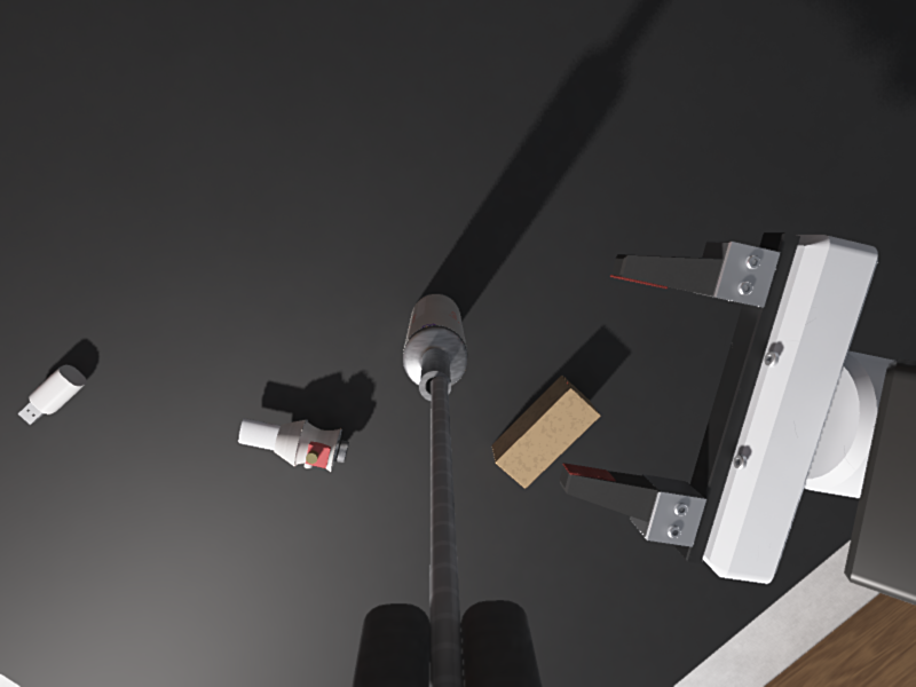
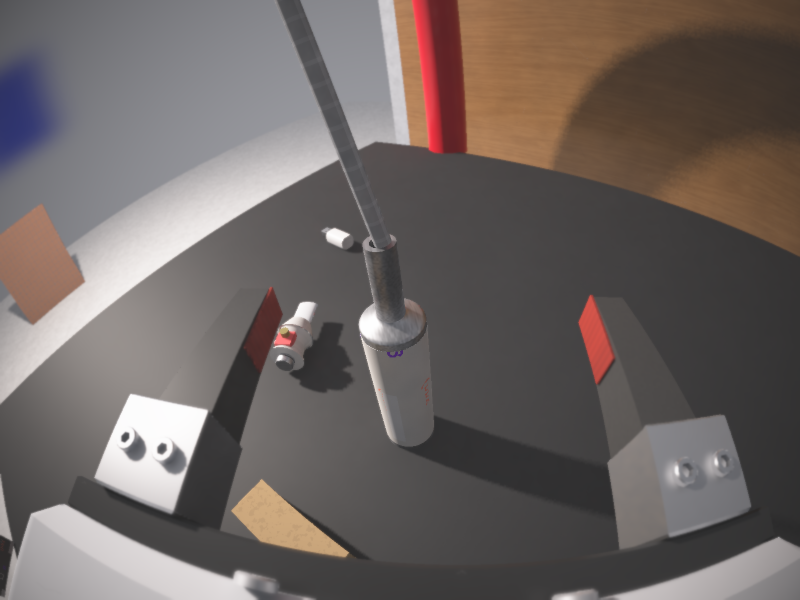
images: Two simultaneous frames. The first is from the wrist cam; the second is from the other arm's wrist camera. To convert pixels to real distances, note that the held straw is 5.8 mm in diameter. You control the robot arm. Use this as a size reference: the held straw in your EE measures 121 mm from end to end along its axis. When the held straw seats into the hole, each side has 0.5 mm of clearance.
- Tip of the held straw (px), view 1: [439, 383]
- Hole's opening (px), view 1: [435, 386]
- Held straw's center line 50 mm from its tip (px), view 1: [441, 474]
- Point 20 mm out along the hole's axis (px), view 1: [434, 406]
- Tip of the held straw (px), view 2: [382, 242]
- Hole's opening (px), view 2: [379, 242]
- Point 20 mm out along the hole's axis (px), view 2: [370, 185]
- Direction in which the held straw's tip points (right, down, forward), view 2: [0.29, 0.70, 0.65]
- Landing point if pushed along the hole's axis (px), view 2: [383, 244]
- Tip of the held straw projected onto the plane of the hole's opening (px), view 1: [439, 383]

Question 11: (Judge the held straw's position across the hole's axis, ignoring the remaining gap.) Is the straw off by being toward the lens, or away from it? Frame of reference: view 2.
Toward the lens, 1 mm.

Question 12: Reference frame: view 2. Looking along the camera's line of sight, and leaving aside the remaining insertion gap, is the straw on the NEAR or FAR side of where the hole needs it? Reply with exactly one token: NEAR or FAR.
NEAR

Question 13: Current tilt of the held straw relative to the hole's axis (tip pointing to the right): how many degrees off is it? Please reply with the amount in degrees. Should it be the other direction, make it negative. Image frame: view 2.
+10

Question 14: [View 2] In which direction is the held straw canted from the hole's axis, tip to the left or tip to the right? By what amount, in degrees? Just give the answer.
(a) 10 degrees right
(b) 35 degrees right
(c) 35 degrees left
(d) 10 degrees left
a

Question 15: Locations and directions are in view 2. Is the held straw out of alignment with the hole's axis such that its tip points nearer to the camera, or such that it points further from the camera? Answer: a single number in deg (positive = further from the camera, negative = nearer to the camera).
0
